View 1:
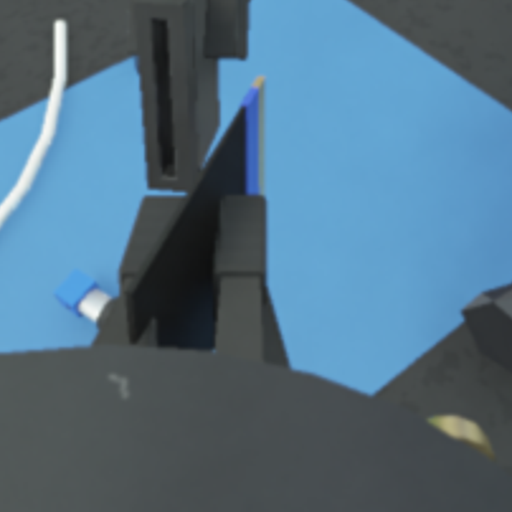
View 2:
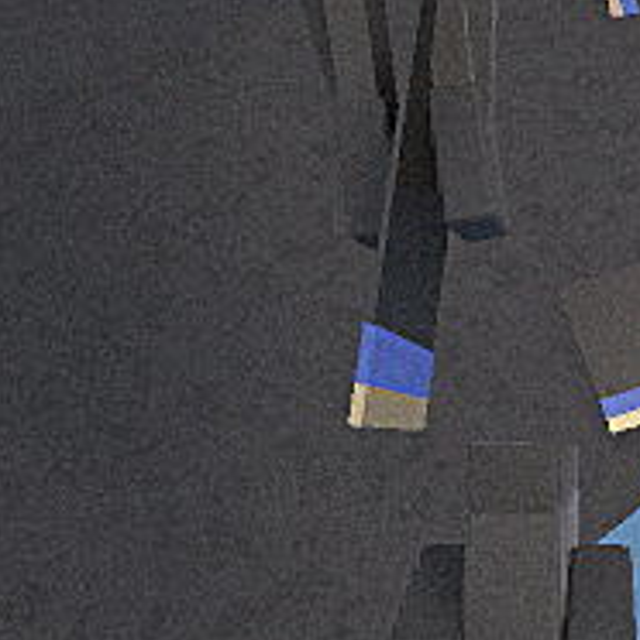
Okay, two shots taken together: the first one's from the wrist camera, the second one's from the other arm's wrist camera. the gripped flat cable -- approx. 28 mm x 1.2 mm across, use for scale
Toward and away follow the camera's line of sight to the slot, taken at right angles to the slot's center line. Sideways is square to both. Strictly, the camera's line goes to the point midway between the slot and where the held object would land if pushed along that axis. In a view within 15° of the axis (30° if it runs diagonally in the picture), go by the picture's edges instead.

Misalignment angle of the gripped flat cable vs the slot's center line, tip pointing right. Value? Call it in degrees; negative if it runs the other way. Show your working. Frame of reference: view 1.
Tip at (261, 153)
30 mm back along its center line: (199, 281)
If it were straight, that would be at (222, 284)
The difference has a component of 22.1 px left
At about 8.17 px/mm, that's 22.1 / 8.17 = 2.7 mm
Its back end leans asin(2.7 / 30) = 5° that way, so its tip points right
So: 5

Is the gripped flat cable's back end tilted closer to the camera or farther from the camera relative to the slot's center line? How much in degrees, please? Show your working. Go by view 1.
Tip at (261, 153)
30 mm back along its center line: (199, 281)
If it were straight, that would be at (222, 284)
The difference has a component of 7.6 px farther from the camera
At about 6.43 px/mm, that's 7.6 / 6.43 = 1.2 mm
Its back end leans asin(1.2 / 30) = 2° that way, so its tip points closer to the camera
So: Farther, 2°

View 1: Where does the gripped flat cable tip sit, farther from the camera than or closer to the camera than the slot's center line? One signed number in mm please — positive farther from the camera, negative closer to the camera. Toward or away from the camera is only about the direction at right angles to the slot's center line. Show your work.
View 1: tip at (261, 153), slot at (164, 102)
View 2: tip at (391, 427), slot at (534, 444)
Let g be the gap along the axis, d the offset away from view 1's camera, and s the offset to the right in view 1
s ≈ 18.3 mm
In view 1 it looks -1.4 mm out along the axis: 0.54 g + 0.83 d - 0.13 s = -1.4
In view 2 it looks 1.7 mm out along the axis: 1.0 g = 1.7
Solving: g = 1.7 mm, d = 0.1 mm
So: 0.1

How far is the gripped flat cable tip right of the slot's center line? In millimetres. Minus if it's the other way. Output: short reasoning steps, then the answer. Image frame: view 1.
Tip at (261, 153), slot at (164, 102)
Gap along the axis ≈ 1.7 mm
Pushed straight in, it lands at (263, 148)
Its miss has a component of 109.3 px right
Scale that way ≈ 5.99 px/mm
Offset = 109.3 / 5.99 = 18.2 mm
So: 18.2

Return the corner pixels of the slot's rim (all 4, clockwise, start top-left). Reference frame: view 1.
(151, 19), (166, 20), (175, 178), (161, 177)

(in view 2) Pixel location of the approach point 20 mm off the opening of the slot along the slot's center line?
(537, 256)

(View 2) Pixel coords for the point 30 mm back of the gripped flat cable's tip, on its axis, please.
(427, 173)

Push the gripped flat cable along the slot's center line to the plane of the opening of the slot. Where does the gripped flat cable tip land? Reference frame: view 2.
(390, 442)
